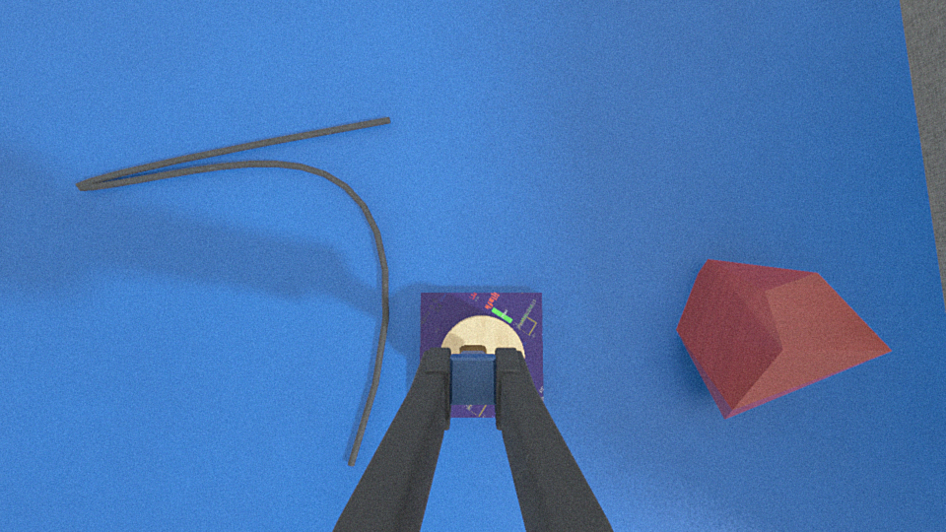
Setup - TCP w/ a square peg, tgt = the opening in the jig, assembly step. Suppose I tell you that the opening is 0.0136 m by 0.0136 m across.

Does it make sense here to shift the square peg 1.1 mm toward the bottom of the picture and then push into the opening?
Not yet. That move goes the wrong way. Shift the square peg 1.1 mm toward the top of the picture. Then slide it straight in.
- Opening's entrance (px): (472, 359)
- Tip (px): (473, 363)
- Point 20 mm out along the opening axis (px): (472, 364)
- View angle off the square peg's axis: 7.5°
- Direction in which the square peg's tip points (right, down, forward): [0.00, 0.09, 1.00]
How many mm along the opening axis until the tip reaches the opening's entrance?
Unclear when looking along the axis: roughly 1 to 24 mm. A look from the side would settle it.
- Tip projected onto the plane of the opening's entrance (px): (473, 361)
